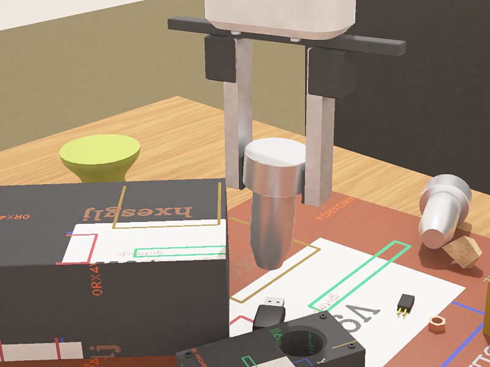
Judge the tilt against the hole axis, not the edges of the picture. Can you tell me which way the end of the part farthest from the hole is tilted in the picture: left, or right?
Right

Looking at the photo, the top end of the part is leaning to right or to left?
right

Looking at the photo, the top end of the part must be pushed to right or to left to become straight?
left

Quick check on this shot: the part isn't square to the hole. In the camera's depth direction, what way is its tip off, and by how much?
Away from the camera, 2°

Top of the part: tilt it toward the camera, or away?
Away

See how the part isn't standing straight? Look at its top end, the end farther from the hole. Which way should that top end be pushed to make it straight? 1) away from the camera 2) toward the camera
1

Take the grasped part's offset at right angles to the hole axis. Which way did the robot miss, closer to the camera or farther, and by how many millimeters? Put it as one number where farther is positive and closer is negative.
+37.5 mm

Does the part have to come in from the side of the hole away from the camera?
Yes

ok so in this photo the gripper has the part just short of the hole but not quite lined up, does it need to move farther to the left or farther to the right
farther to the right
